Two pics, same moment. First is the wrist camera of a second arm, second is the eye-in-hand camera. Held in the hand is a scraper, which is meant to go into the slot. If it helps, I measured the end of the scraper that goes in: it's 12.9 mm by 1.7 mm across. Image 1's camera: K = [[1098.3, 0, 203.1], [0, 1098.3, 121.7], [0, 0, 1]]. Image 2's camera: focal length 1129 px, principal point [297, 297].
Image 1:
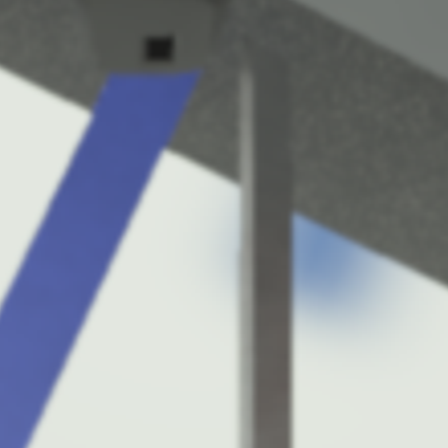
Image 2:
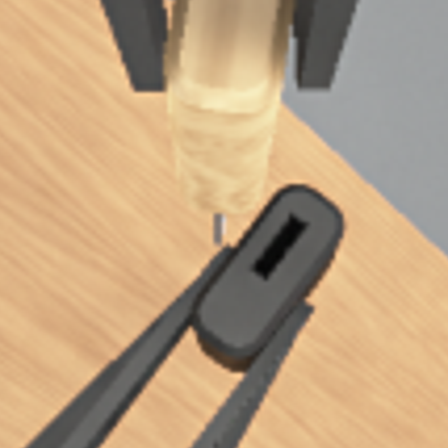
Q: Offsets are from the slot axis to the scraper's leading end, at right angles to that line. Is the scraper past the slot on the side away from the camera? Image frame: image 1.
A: No

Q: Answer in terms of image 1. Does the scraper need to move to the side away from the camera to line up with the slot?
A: Yes

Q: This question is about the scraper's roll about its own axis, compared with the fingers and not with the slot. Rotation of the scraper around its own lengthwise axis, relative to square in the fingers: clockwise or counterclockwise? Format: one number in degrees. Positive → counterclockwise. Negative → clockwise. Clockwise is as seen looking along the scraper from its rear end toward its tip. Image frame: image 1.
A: -10

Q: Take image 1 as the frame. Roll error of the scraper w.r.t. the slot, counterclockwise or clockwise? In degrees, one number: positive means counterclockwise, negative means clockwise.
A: 28

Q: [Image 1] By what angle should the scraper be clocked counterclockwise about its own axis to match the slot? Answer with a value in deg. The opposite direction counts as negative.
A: -28

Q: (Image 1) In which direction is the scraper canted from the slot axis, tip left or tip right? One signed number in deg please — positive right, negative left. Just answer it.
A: 2
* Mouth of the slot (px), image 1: [159, 51]
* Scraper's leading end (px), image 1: [266, 49]
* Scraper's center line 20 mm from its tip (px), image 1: [267, 207]
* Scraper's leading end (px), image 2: [222, 219]
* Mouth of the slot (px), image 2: [279, 246]
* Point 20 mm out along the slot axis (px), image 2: [282, 226]
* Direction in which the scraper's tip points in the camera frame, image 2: [-0.08, 0.13, 0.99]
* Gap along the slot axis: 1 mm
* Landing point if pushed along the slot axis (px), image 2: [222, 220]
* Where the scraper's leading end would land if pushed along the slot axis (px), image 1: [266, 44]

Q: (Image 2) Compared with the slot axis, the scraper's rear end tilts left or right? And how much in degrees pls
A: 1 degree right
